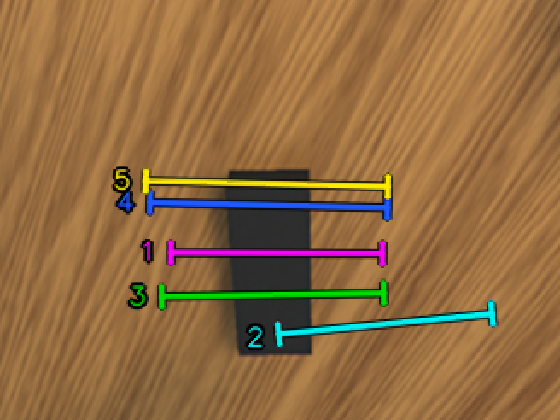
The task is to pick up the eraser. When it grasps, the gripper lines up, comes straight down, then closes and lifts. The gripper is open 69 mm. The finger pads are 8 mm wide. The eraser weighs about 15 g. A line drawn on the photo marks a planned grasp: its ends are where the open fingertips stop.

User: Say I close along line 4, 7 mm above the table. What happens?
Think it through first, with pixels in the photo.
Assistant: Open fingertips: [149, 202] and [387, 207]
Way in: clear.
The fingers overlap it by 6 mm from their tips.
Width at the pads: 23 mm
Once gripped, the pads press on it head-on.
Weight: about 15 g
Center of mass: [272, 266], 22 mm horizontally from the middle of where it's gripped
The pads can hold that.
Answer: It's held firmly, and lifts cleanly.
